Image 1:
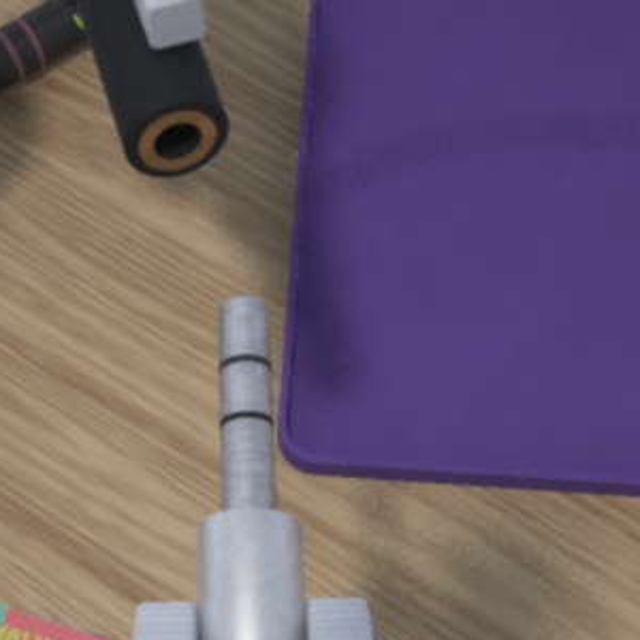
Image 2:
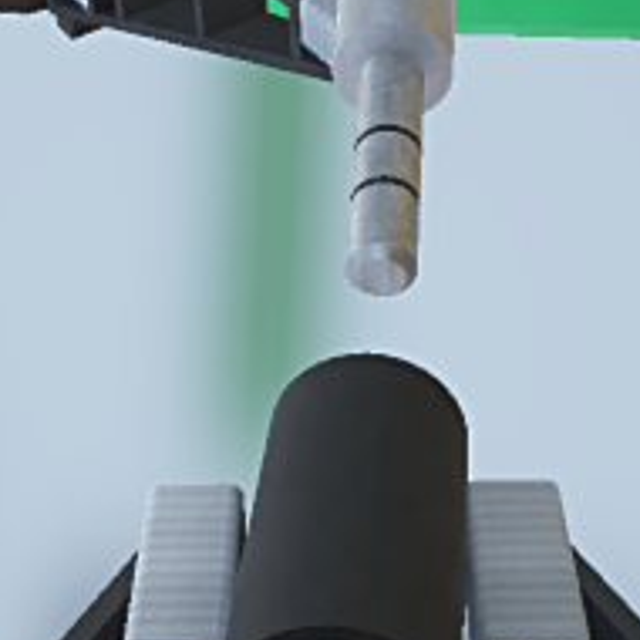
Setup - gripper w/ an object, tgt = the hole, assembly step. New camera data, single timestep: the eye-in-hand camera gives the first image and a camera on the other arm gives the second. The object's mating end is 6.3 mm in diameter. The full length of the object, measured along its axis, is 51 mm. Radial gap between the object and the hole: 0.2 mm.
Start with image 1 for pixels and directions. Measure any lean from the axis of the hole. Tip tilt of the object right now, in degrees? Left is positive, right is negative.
-15°

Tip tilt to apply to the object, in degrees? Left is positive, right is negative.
+15°

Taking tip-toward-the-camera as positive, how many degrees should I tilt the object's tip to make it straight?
3 degrees

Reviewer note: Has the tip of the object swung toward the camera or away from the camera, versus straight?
The tip has swung 3° away from the camera.

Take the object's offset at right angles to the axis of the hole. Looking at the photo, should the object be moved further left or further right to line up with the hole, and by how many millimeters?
Further left, 1 mm
